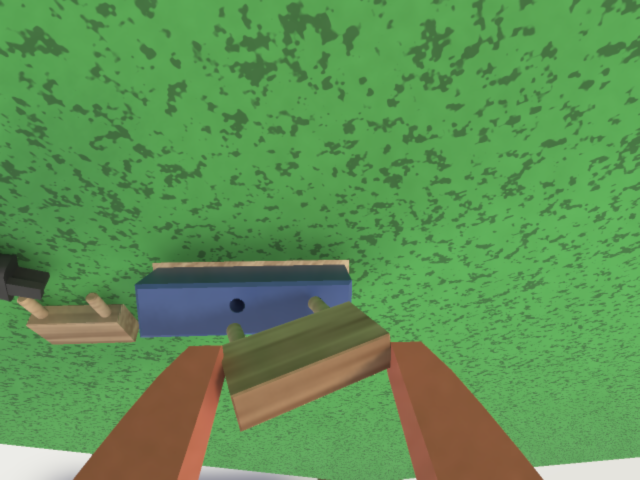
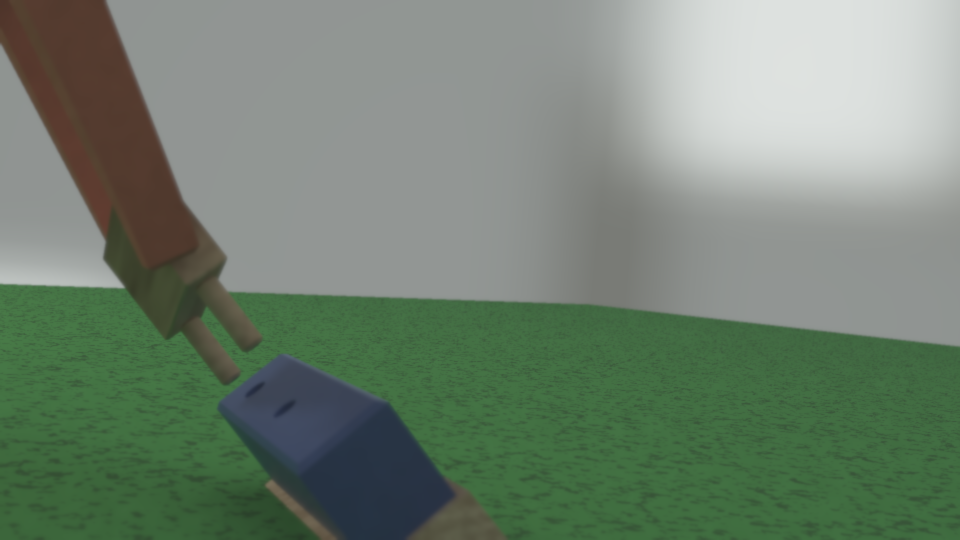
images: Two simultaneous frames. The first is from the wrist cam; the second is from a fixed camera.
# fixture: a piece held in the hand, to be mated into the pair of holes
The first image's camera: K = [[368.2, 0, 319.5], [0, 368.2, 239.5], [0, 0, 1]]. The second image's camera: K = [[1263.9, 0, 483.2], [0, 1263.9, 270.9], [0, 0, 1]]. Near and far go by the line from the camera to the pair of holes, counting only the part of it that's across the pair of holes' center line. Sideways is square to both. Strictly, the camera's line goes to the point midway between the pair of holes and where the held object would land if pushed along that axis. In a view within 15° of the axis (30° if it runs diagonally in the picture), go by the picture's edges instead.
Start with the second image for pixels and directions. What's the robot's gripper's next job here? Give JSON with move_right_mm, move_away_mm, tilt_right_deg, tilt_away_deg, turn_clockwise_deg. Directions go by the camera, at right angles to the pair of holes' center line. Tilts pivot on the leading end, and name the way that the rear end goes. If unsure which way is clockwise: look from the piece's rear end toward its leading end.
{"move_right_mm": -0.1, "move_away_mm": 0.0, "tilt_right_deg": 0, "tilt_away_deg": -19, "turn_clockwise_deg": 11}
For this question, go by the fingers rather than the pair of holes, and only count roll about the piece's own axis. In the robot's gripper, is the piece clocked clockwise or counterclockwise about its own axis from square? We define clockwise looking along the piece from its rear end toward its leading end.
Counterclockwise
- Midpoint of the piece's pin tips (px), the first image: (275, 315)
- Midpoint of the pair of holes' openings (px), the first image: (276, 304)
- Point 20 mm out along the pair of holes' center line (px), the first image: (273, 330)
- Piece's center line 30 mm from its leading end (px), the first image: (307, 362)
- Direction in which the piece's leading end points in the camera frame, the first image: [-0.38, -0.20, 0.90]
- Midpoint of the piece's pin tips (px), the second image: (243, 364)
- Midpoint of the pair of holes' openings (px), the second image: (268, 398)
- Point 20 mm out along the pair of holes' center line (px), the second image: (208, 319)
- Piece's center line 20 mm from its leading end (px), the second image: (182, 285)
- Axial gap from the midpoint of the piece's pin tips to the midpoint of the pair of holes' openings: 8.7 mm
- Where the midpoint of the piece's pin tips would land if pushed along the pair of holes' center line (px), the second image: (269, 398)
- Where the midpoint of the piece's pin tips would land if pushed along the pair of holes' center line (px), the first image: (276, 305)
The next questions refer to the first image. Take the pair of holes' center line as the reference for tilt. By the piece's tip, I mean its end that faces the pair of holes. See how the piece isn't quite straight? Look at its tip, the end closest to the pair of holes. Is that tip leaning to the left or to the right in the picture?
Left
